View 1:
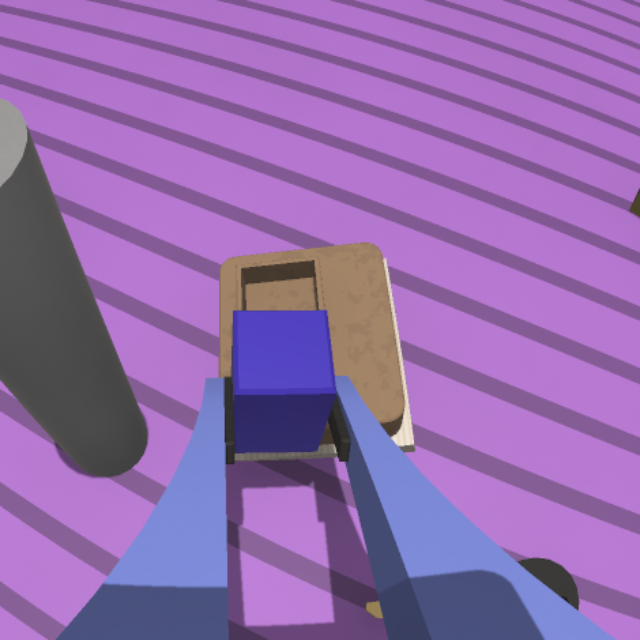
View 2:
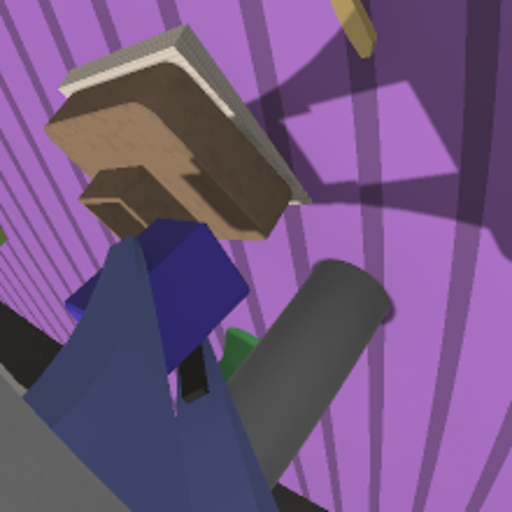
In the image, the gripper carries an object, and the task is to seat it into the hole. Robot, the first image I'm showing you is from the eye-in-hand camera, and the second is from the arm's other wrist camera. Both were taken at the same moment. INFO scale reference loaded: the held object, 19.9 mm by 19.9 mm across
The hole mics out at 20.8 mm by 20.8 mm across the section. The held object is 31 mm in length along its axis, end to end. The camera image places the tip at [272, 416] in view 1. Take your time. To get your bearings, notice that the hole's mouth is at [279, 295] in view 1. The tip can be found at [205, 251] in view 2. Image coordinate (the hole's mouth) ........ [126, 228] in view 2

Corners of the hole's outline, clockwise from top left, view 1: [240, 268], [314, 260], [320, 325], [242, 332]
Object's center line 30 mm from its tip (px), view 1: [283, 351]
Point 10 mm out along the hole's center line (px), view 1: [274, 275]
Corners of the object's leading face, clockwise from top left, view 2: [164, 218], [205, 222], [248, 285], [204, 276]
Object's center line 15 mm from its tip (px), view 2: [158, 295]
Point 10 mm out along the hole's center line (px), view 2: [105, 257]
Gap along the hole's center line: 4 mm
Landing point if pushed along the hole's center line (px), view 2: [213, 238]
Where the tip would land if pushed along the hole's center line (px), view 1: [274, 421]
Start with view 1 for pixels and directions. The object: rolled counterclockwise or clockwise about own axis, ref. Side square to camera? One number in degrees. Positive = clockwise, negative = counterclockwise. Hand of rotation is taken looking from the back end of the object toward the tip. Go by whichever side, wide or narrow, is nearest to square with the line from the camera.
-11
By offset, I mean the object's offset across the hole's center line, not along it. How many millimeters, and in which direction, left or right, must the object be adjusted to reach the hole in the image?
9 mm, right
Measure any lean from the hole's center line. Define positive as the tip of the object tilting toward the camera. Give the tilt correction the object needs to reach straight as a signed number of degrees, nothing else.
-2
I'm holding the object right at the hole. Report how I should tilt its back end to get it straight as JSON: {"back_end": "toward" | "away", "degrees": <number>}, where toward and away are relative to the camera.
{"back_end": "toward", "degrees": 2}
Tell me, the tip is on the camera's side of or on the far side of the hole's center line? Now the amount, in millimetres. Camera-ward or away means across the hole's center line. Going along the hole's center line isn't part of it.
Camera's side, 35 mm
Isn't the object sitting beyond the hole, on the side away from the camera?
No
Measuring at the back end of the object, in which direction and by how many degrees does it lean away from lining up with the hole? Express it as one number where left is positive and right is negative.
-12°
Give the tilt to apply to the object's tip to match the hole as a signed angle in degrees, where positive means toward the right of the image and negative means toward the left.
+12°
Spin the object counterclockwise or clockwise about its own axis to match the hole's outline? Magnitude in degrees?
Clockwise, 1 degree
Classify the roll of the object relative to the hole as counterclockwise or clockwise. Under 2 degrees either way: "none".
none
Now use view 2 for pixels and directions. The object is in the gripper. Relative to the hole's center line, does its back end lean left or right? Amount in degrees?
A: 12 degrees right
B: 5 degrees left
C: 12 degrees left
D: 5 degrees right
C
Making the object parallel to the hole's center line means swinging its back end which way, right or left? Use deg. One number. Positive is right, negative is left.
12
